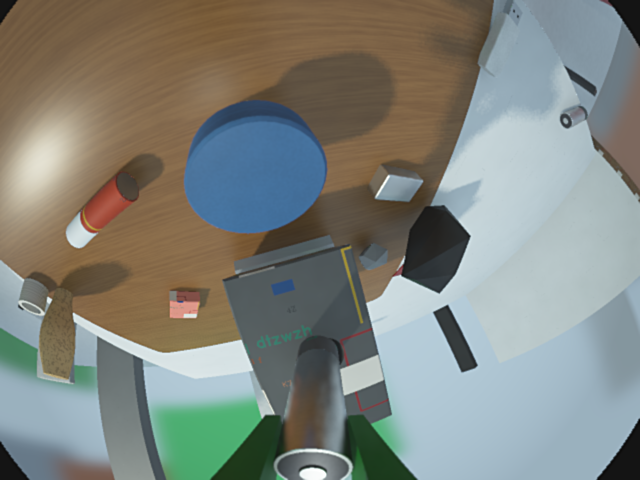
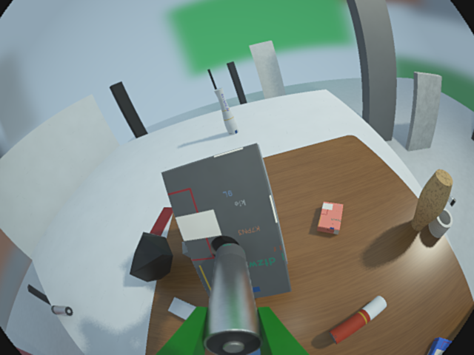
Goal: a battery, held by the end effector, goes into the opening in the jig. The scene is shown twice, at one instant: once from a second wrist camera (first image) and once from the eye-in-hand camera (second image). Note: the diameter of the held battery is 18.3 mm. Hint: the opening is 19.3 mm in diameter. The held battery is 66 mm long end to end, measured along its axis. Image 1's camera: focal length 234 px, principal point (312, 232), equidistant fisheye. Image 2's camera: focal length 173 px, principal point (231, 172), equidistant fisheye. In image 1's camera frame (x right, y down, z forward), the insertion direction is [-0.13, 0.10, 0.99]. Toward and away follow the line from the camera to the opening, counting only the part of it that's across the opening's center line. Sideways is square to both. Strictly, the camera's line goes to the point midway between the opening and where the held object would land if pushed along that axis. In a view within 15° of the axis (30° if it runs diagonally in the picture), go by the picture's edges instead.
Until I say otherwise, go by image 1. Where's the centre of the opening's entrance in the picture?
(324, 355)

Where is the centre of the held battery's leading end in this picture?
(317, 352)

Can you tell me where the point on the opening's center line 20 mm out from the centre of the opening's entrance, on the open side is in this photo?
(333, 375)

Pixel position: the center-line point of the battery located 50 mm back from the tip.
(314, 429)

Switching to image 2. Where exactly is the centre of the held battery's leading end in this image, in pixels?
(230, 255)

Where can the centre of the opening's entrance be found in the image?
(225, 249)

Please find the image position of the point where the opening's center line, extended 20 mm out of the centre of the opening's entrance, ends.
(218, 267)

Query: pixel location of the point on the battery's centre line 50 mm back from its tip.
(232, 314)

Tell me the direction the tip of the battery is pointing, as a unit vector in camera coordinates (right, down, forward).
[-0.02, -0.01, 1.00]

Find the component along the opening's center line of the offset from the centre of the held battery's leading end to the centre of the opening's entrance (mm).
3 mm

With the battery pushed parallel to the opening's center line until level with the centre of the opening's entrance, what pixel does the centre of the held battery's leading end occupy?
(231, 253)

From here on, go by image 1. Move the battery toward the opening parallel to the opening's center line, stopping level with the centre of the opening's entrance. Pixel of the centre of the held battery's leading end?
(317, 350)

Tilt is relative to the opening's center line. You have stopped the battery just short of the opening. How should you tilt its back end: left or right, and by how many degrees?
Right, 10°

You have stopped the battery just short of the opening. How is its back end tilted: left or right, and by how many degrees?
Left, 10°

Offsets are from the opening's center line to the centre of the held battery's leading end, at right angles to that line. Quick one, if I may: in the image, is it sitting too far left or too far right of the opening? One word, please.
left

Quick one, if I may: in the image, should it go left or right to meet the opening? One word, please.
right

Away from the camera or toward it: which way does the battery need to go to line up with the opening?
away

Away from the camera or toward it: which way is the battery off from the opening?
toward

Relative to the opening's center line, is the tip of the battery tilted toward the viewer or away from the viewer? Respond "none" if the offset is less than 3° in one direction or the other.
none

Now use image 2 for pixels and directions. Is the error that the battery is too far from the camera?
Yes

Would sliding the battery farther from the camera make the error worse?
Yes

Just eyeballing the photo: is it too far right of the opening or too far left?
It's too far right.

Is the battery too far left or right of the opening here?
right
